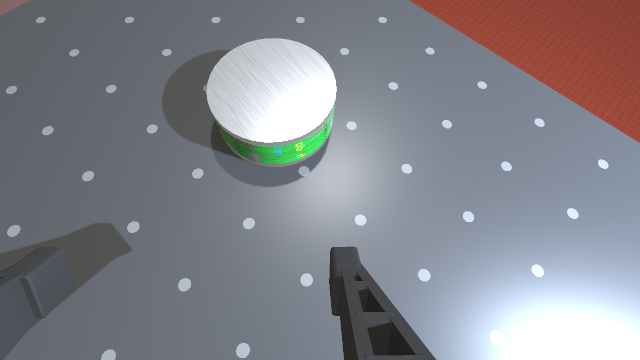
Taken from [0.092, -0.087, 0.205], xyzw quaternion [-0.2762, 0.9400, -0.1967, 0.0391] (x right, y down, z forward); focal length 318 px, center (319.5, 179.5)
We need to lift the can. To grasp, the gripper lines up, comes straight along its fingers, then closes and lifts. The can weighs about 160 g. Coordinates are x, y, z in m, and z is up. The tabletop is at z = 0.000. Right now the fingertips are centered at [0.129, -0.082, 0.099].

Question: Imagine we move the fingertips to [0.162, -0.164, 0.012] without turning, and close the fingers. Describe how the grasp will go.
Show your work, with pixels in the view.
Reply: Open fingertips: [224, 152] and [343, 153]
Their height above the table: 0.012 m
Way in: clear.
The fingers overlap it by 0.013 m from their tips.
They only catch its edge, so the first finger pushes it aside.
Answer: A finger catches its edge, and pushes it aside.
